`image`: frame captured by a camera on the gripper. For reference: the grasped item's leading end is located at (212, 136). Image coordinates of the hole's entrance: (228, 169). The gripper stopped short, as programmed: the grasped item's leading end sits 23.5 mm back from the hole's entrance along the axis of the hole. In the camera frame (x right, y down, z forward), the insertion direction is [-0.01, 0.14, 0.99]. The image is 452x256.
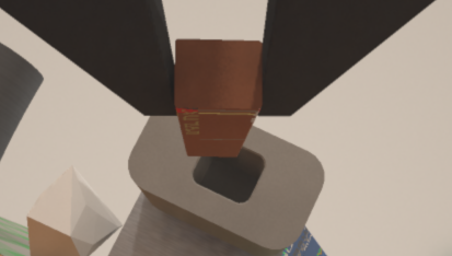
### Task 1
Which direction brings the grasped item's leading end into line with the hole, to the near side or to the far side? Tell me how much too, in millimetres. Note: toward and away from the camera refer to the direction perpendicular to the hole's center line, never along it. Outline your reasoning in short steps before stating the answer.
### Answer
Tip at (212, 136), hole at (228, 169)
Gap along the axis ≈ 23.5 mm
Pushed straight in, it lands at (213, 158)
Its miss has a component of 10.7 px to the far side
Scale that way ≈ 2.79 px/mm
Offset = 10.7 / 2.79 = 3.8 mm
Answer: Near side, 3.8 mm

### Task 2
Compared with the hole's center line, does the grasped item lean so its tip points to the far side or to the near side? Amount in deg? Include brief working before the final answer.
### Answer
If it were straight, the grasped item would be seen about 19° from end-on
It's seen about 11° from end-on
Its rear end leans 19 - 11 = 8° to the near side, so its tip points to the far side
Answer: Far side, 8°

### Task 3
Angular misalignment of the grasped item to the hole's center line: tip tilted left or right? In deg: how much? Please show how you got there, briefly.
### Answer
Tip at (212, 136)
50 mm back along its center line: (217, 86)
If it were straight, that would be at (207, 49)
The difference has a component of 9.7 px right
At about 5.23 px/mm, that's 9.7 / 5.23 = 1.9 mm
Its rear end leans asin(1.9 / 50) = 2° that way, so its tip points left
Answer: Left, 2°

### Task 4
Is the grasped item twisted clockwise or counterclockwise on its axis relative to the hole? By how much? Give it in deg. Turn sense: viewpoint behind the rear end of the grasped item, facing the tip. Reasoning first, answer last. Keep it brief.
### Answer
Across its tip, its midline runs from (186, 136) to (238, 136)
Matched to the hole, that would run from (189, 125) to (235, 147)
So it's rolled about 26° counterclockwise
Answer: Counterclockwise, 26°

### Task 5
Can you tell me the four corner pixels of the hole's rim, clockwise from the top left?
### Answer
(212, 133), (268, 159), (245, 206), (188, 179)

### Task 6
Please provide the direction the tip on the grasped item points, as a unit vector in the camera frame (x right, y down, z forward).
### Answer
[-0.05, -0.01, 1.00]

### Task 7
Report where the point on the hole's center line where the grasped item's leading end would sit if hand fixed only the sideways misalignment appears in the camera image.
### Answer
(230, 149)
